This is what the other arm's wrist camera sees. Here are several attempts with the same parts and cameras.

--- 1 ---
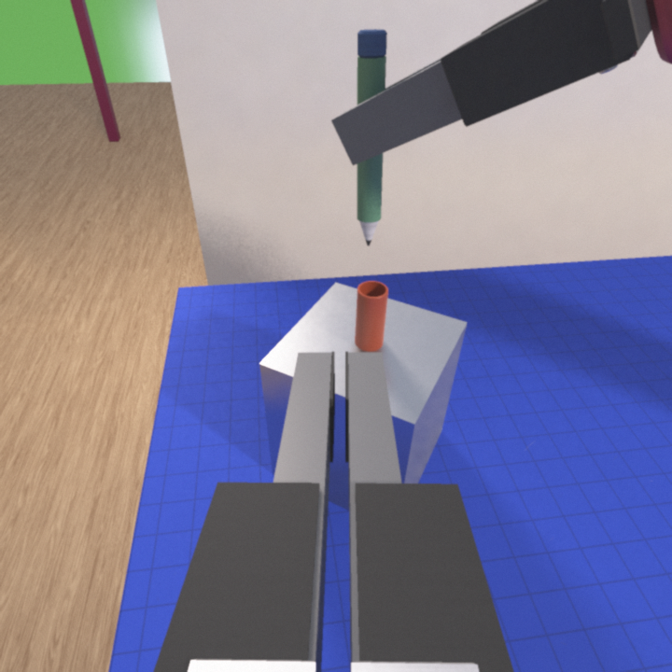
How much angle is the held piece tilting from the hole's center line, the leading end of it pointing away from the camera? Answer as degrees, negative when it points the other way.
-4
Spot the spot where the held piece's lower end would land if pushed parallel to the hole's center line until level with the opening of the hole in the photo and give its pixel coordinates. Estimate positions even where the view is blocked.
[365, 286]

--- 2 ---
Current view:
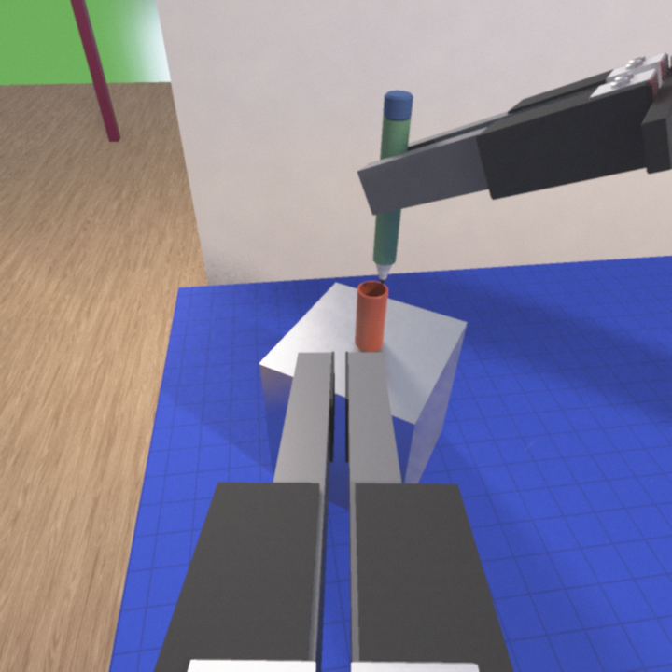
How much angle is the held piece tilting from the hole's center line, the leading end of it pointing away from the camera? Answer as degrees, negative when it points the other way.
0
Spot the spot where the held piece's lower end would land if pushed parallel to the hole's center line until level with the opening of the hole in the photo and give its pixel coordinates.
[381, 290]

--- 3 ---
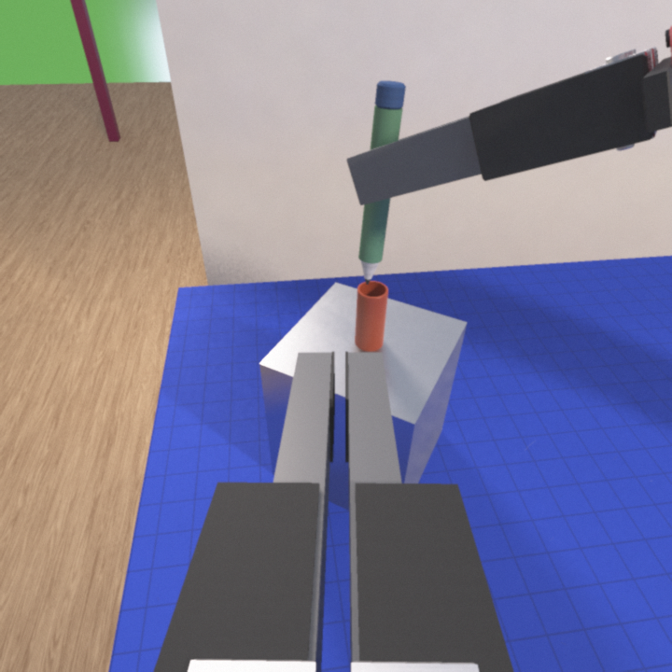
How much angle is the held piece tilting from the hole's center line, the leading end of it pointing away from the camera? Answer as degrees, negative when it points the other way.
-6
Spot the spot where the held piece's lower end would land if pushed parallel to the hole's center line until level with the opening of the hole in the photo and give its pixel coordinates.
[366, 297]

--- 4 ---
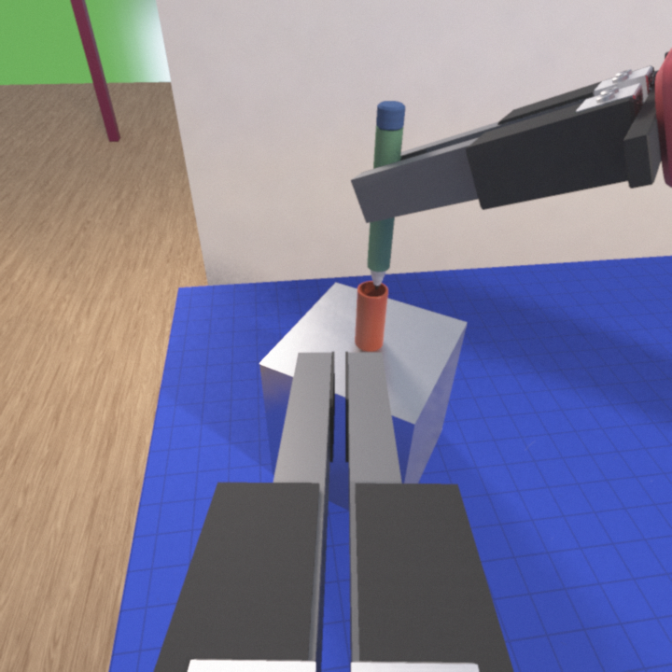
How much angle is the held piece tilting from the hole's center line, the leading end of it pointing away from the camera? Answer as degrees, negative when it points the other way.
0
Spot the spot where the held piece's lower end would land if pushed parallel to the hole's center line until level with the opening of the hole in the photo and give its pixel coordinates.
[376, 289]

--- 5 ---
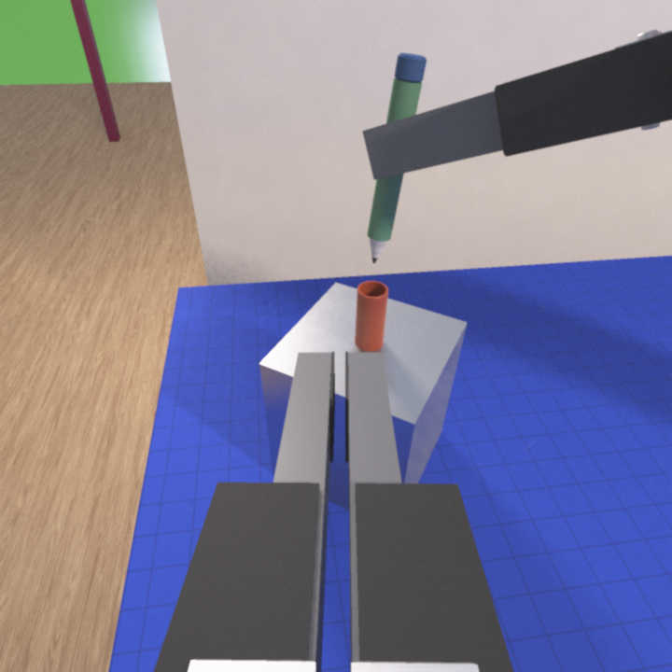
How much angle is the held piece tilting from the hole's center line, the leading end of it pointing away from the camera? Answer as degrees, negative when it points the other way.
-5
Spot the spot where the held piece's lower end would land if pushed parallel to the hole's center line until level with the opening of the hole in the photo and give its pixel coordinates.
[371, 292]

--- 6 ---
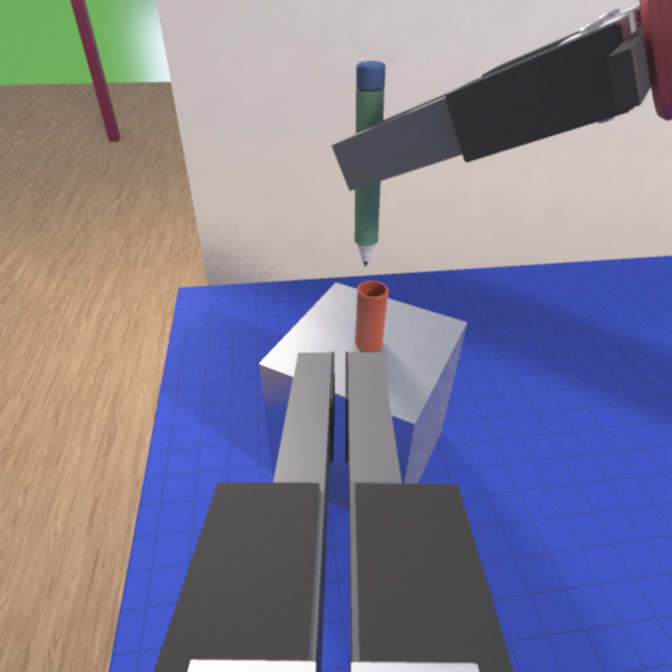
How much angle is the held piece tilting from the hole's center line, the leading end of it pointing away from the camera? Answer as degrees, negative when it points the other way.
-1
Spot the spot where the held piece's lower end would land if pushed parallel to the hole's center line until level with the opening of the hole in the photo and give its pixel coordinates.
[364, 289]

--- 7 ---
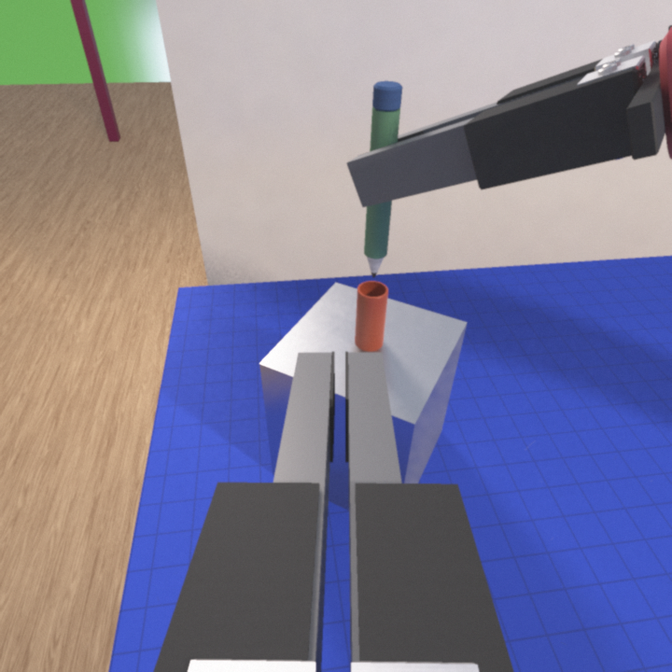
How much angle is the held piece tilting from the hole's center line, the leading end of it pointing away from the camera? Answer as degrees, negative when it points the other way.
0
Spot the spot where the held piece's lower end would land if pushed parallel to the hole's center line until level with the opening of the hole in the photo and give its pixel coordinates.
[372, 289]

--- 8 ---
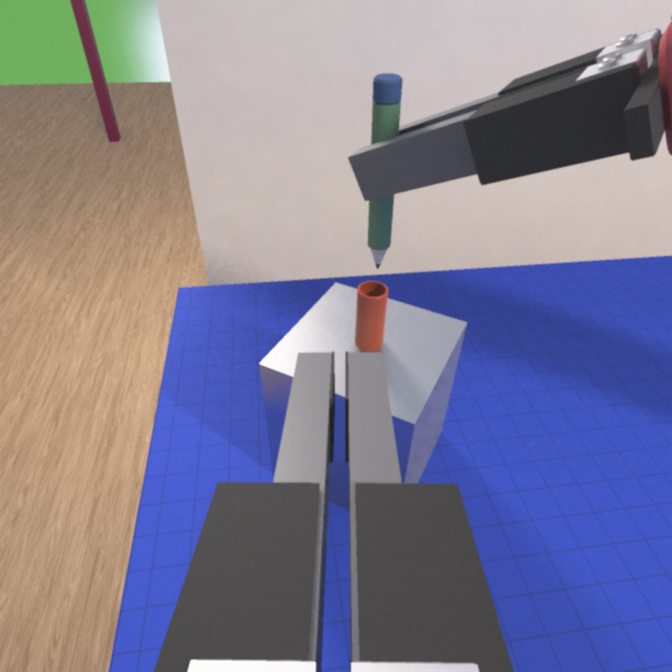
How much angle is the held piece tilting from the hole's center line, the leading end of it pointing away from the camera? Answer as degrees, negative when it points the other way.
3
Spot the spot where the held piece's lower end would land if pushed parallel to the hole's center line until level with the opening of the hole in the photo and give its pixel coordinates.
[376, 284]
